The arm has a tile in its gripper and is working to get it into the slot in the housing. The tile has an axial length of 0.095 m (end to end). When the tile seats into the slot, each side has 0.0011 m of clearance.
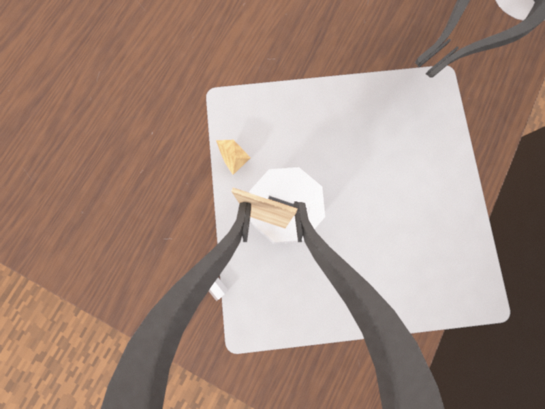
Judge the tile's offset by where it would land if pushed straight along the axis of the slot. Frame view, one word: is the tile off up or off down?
down
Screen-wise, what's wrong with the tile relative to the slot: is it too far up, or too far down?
It's too far down on the screen.
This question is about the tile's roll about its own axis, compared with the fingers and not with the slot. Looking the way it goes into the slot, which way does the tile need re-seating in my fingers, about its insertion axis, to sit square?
Counterclockwise
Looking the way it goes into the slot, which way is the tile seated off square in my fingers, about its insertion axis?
Clockwise
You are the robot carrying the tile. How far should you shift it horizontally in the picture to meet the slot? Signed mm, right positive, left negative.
+17.3 mm
